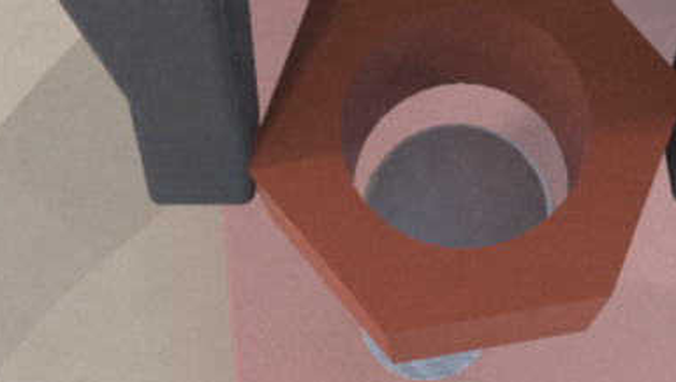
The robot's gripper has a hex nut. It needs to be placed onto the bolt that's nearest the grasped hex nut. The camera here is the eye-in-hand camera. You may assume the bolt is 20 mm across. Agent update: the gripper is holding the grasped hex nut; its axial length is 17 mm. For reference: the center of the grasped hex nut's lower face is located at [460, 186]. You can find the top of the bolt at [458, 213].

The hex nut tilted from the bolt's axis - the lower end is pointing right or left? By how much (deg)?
right, 4°
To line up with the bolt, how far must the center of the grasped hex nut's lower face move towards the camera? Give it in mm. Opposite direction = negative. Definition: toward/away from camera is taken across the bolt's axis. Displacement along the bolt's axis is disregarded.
+1.0
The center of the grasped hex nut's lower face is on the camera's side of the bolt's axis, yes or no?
no
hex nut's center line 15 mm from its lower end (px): [463, 134]
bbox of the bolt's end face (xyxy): [368, 126, 547, 301]
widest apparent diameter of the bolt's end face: 179 px
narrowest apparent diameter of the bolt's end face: 174 px
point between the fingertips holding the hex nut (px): [460, 156]
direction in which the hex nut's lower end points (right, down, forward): [0.07, 0.10, 0.99]
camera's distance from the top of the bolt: 12.2 cm
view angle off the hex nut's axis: 17°
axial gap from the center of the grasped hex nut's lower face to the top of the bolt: 5.6 mm
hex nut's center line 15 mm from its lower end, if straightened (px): [475, 135]
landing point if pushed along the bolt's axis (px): [455, 202]
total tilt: 4°
